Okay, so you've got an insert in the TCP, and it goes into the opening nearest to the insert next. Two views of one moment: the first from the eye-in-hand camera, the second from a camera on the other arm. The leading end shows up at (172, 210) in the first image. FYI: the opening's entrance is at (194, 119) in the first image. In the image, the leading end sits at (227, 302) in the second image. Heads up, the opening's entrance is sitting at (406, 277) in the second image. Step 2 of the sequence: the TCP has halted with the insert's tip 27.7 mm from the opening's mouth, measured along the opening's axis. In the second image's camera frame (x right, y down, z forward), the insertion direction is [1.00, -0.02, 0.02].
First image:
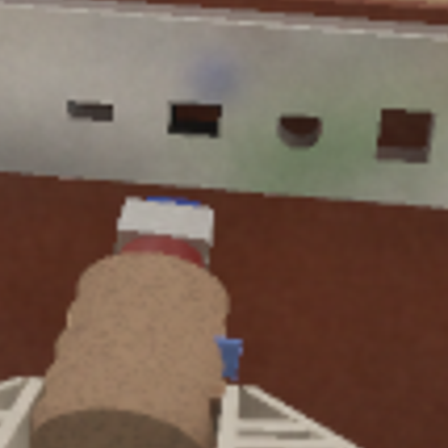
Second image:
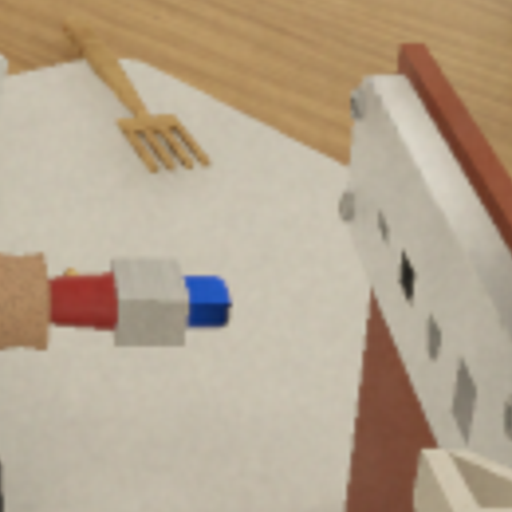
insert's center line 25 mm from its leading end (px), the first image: (156, 286)
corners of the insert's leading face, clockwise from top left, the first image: (152, 195), (195, 201), (193, 225), (150, 219)
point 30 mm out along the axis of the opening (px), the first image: (171, 193)
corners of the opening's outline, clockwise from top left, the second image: (403, 250), (414, 275), (410, 305), (399, 280)
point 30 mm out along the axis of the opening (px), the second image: (213, 280)
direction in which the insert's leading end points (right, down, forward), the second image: [1.00, 0.00, 0.08]
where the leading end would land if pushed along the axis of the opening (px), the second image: (403, 299)
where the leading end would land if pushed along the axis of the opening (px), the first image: (194, 140)

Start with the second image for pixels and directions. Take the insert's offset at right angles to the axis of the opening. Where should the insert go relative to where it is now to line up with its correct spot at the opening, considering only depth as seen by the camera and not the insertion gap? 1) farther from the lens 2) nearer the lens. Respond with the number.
2

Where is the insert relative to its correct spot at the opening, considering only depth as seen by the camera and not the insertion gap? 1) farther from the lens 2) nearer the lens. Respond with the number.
1

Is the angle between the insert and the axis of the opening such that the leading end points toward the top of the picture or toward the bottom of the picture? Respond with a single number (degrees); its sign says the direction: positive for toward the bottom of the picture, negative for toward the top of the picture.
1

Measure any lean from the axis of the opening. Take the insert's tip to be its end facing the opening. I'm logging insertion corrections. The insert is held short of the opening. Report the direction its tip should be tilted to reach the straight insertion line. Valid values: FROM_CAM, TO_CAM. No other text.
TO_CAM

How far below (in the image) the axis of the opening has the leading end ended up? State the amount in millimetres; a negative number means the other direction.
3.4

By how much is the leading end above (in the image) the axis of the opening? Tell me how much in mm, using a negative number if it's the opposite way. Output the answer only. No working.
-3.4

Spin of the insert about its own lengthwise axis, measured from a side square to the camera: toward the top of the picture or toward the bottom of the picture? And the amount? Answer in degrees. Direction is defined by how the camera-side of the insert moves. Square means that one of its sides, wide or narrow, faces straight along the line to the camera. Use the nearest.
Unclear from this view: probably between 19° down and 54° down. I'd look again from closer, or from another side.

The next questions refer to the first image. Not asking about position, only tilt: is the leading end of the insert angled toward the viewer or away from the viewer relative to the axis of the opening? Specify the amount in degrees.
3° away

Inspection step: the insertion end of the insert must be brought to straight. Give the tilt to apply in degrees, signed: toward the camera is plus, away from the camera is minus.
3°

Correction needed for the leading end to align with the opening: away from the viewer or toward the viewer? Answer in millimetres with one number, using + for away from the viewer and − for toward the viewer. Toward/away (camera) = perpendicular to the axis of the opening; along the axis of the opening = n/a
-3.7

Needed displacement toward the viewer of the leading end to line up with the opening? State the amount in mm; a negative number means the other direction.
3.7

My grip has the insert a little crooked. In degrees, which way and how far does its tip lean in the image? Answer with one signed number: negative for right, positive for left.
2°

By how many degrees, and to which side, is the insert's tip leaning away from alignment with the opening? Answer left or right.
2 degrees, left
